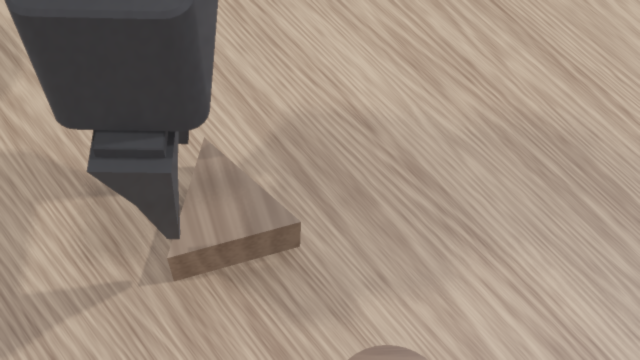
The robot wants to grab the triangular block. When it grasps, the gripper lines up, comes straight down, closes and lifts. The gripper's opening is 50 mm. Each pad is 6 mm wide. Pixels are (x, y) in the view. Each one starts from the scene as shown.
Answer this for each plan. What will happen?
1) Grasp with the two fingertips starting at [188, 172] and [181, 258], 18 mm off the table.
A finger hits the triangular block on the way in.
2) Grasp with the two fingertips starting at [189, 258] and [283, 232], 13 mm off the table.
A finger hits the triangular block on the way in.
